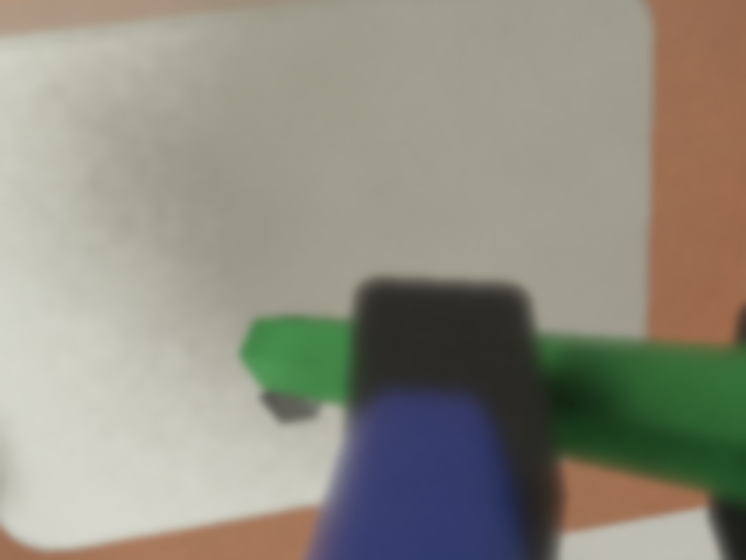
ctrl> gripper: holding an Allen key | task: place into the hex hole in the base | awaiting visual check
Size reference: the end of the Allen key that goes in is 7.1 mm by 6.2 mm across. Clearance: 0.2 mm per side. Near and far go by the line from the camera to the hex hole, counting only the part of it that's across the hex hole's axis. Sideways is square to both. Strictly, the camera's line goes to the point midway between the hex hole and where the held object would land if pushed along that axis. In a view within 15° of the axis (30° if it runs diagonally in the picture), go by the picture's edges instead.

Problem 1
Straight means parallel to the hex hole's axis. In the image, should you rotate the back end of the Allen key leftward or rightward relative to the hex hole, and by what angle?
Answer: Leftward, 13°
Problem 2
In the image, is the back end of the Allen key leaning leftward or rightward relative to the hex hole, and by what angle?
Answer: Rightward, 13°
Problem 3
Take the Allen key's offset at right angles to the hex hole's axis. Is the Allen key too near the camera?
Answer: Yes
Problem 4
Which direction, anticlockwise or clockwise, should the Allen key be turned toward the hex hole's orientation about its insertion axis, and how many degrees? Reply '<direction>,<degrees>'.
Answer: anticlockwise,5
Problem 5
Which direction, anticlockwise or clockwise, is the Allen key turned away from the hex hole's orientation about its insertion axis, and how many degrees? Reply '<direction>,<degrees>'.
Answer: clockwise,5
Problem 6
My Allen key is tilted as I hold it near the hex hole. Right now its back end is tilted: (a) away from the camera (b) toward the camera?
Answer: b
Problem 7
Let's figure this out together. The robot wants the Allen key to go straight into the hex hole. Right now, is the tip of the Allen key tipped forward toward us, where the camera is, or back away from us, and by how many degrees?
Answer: Back away from us, 16 degrees.
